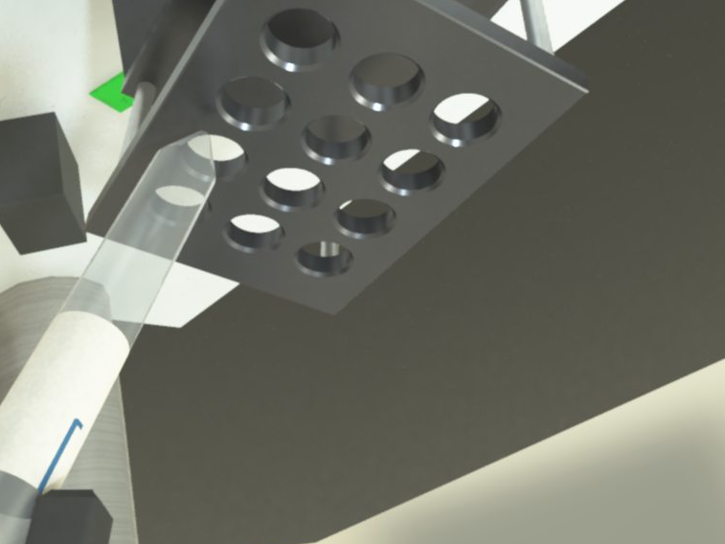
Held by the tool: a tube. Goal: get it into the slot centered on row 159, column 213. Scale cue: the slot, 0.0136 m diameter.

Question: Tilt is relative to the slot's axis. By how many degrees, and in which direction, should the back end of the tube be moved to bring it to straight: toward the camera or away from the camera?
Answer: 6.9°, away from the camera
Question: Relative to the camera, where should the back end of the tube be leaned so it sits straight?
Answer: Away from the camera
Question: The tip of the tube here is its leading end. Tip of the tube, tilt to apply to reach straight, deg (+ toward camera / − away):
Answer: 6.9°
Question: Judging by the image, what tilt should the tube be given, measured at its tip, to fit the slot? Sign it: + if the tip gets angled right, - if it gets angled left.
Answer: -12.5°
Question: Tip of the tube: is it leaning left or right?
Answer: Right.
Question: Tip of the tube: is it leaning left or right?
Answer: Right.
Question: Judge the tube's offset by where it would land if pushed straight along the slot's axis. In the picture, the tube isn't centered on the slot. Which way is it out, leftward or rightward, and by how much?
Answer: Leftward, 2.9 mm
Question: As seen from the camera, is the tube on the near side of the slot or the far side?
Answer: near
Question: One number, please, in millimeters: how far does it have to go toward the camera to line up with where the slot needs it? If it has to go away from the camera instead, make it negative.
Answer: -10.8 mm
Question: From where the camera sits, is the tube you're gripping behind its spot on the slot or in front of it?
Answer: In front
